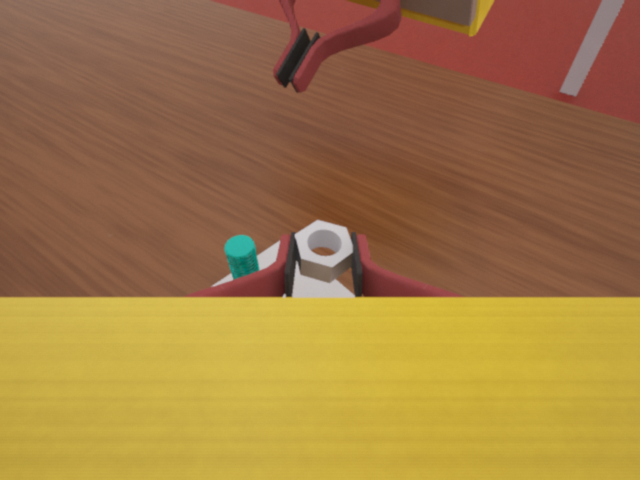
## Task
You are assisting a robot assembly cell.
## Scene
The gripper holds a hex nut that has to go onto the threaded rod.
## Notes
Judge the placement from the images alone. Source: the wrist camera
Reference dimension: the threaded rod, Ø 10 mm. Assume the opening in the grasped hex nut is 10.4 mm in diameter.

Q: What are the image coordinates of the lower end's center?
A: (322, 259)
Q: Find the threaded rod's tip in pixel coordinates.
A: (239, 245)
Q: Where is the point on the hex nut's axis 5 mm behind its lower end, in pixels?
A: (323, 249)
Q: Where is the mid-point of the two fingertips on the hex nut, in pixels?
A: (323, 246)
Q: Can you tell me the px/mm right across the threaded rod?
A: 3.1
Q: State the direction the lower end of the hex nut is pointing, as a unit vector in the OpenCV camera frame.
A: [-0.07, 0.65, 0.76]
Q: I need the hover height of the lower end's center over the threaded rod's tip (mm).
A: 0.8 mm
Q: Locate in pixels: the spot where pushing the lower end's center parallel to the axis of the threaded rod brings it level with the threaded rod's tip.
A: (322, 261)
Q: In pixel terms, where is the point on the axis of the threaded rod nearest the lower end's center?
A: (239, 243)
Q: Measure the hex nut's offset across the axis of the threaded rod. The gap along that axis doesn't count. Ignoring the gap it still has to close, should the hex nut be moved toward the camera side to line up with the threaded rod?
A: No
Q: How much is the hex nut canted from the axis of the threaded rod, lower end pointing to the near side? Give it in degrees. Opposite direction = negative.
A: -1
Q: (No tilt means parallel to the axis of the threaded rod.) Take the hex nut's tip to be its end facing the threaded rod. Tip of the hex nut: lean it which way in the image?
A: Right
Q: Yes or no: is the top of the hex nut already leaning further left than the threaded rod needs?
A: no
